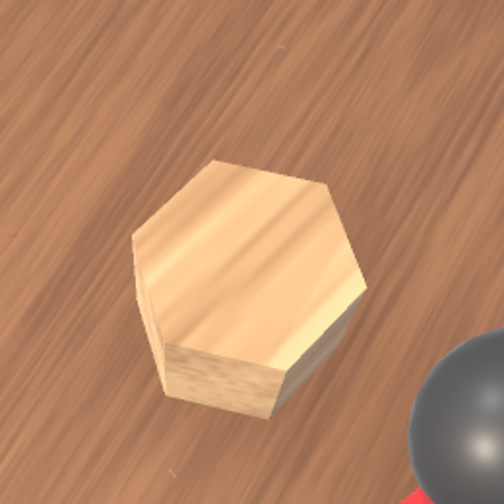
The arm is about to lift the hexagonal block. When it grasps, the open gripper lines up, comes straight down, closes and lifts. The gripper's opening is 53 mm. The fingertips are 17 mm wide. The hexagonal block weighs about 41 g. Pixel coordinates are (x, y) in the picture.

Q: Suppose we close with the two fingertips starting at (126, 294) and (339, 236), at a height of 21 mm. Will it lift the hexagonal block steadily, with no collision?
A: Yes.
